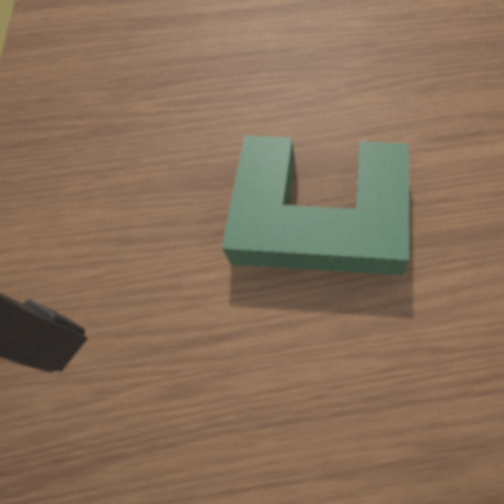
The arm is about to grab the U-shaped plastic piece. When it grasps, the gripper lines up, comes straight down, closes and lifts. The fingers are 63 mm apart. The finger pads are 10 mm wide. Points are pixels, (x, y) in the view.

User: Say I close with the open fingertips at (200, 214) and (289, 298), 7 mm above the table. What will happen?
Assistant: It slips out as the fingers close.
